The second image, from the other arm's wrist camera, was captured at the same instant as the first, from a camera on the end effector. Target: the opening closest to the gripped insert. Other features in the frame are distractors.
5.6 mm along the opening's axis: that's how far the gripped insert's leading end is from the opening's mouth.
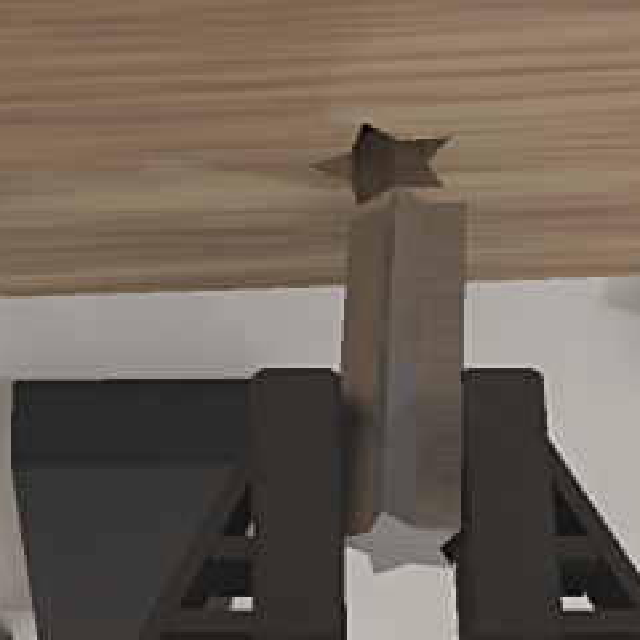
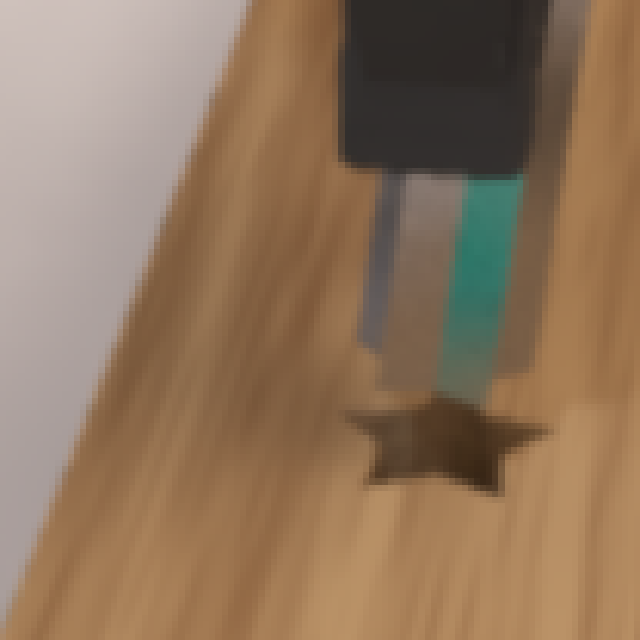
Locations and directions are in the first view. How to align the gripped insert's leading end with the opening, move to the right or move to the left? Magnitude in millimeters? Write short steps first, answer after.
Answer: Tip at (412, 222), opening at (384, 165)
Gap along the axis ≈ 5.6 mm
Pushed straight in, it lands at (407, 165)
Its miss has a component of 22.5 px to the right
Scale that way ≈ 12.26 px/mm
Offset = 22.5 / 12.26 = 1.8 mm
So: Left, 1.8 mm
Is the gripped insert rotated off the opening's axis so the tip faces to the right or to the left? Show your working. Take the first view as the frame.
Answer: Tip at (412, 222)
20 mm back along its center line: (404, 434)
If it were straight, that would be at (432, 447)
The difference has a component of 26.6 px to the left
At about 13.46 px/mm, that's 26.6 / 13.46 = 2.0 mm
Its tail end leans asin(2.0 / 20) = 6° that way, so its tip points to the right
So: Right
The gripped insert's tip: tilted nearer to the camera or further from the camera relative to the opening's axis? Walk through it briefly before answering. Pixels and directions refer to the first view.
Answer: Tip at (412, 222)
20 mm back along its center line: (404, 434)
If it were straight, that would be at (432, 447)
The difference has a component of 12.7 px nearer to the camera
At about 5.79 px/mm, that's 12.7 / 5.79 = 2.2 mm
Its tail end leans asin(2.2 / 20) = 6° that way, so its tip points further from the camera
So: Further
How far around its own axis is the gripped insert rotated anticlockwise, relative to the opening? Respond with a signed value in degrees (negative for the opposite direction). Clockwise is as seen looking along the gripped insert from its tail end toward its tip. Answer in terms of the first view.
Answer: 0
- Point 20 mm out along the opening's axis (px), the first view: (402, 382)
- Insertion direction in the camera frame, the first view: [-0.04, -0.87, 0.49]
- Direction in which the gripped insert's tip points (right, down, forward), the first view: [0.07, -0.81, 0.57]
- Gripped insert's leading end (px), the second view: (441, 367)
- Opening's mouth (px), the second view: (444, 438)
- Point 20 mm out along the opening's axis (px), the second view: (452, 110)
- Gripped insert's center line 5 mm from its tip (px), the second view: (453, 282)
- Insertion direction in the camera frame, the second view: [-0.07, 0.90, 0.44]
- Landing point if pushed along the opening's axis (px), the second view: (438, 457)
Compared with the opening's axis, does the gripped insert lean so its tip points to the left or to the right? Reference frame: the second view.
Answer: Left
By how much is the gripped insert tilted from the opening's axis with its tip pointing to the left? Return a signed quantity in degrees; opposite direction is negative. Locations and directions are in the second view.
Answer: 6
